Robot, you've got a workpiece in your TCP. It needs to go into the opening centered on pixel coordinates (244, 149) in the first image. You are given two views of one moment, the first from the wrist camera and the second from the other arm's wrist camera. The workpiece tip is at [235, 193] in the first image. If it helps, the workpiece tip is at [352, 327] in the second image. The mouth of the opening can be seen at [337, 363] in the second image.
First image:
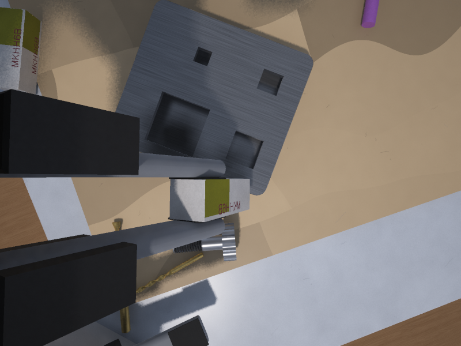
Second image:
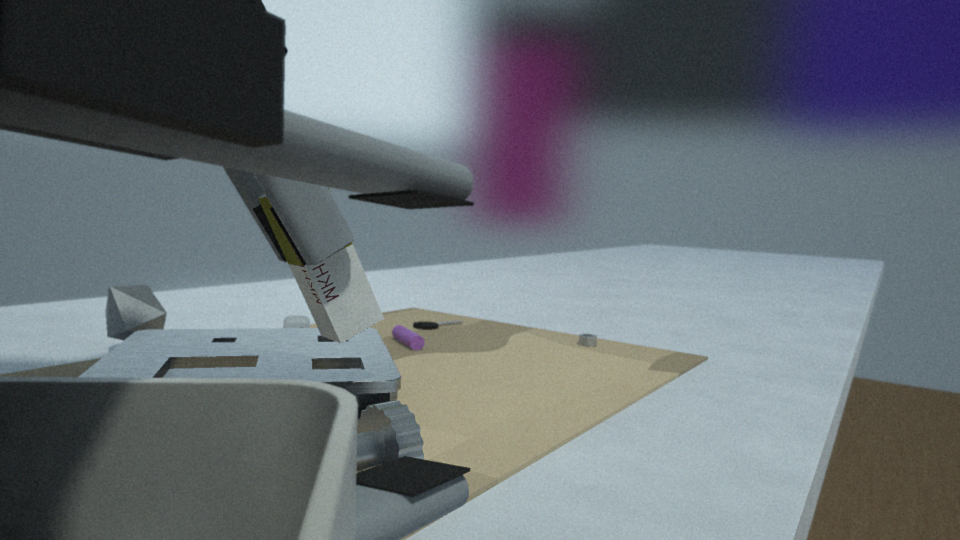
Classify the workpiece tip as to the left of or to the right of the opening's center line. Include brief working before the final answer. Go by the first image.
Tip at [235, 193], opening at [244, 149]
Gap along the axis ≈ 22.2 mm
Pushed straight in, it lands at [235, 190]
Its miss has a component of 9.5 px left
Scale that way ≈ 1.36 px/mm
Offset = 9.5 / 1.36 = 7.0 mm
So: left
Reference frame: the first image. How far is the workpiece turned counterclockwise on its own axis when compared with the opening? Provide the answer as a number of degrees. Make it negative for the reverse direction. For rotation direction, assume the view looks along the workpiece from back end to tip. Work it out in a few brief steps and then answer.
Across its tip, its midline runs from [235, 208] to [236, 178]
Matched to the opening, that would run from [230, 207] to [240, 179]
So it's rolled about 20° counterclockwise
So: 20
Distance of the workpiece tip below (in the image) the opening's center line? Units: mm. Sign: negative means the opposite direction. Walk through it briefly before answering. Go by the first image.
Tip at [235, 193], opening at [244, 149]
Gap along the axis ≈ 22.2 mm
Pushed straight in, it lands at [235, 190]
Its miss has a component of 40.3 px toward the bottom of the picture
Scale that way ≈ 1.36 px/mm
Offset = 40.3 / 1.36 = 29.6 mm
So: 29.6
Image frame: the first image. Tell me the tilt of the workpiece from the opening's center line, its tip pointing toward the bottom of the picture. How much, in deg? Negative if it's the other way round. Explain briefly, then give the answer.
Tip at [235, 193]
50 mm back along its center line: [197, 198]
If it were straight, that would be at [238, 204]
The difference has a component of 4.4 px toward the top of the picture
At about 2.0 px/mm, that's 4.4 / 2.0 = 2.2 mm
Its back end leans asin(2.2 / 50) = 3° that way, so its tip points toward the bottom of the picture
So: 3
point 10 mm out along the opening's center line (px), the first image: [245, 149]
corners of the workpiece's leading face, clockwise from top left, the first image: [222, 178], [250, 178], [249, 209], [222, 207]
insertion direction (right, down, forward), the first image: [0.00, -0.02, 1.00]
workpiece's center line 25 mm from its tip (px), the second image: [327, 270]
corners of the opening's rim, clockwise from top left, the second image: [311, 358], [360, 357], [365, 369], [312, 370]
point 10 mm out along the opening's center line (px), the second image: [338, 341]
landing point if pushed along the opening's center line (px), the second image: [351, 382]
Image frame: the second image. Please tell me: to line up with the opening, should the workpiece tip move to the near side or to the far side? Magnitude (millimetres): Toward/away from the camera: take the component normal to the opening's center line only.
far side, 29.9 mm
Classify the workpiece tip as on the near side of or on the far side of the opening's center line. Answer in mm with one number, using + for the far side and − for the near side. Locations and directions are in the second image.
-29.9
